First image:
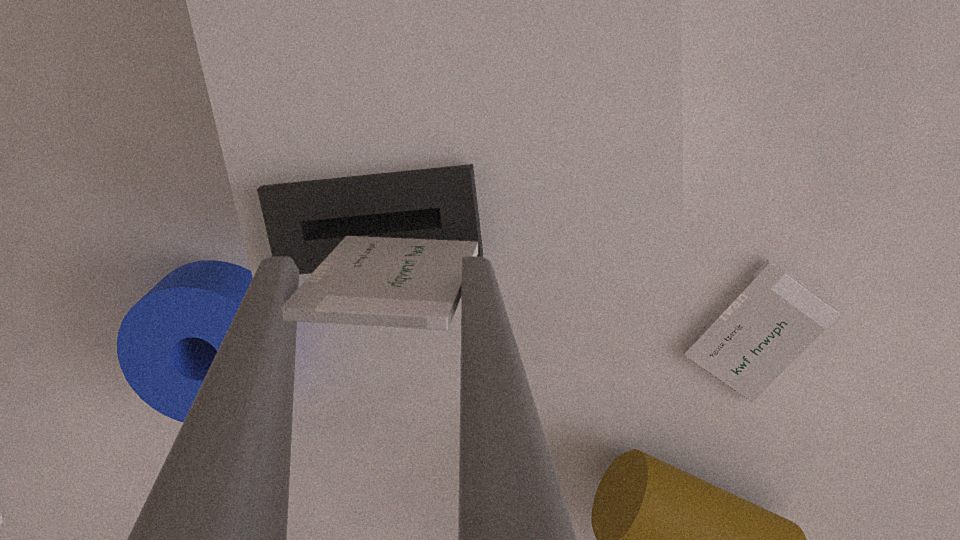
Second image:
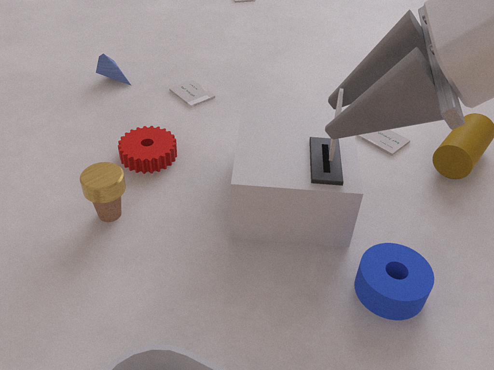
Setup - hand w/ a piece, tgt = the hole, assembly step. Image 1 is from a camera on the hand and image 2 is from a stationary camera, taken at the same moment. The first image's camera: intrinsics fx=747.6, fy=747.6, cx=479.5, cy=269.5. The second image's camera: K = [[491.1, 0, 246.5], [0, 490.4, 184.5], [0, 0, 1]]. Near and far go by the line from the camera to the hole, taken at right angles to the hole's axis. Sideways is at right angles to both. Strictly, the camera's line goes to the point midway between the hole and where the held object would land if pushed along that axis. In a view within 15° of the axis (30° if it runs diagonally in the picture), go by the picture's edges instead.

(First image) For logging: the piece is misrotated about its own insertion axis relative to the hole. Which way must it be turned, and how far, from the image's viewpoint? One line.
counterclockwise 6 degrees

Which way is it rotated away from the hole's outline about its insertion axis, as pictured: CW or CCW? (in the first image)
CW

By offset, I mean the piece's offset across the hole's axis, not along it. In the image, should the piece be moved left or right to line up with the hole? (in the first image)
Left

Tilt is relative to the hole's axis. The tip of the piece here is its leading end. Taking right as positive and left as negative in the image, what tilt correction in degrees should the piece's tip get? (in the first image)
-6°

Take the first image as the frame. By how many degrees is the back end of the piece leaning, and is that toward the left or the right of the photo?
6°, toward the left.
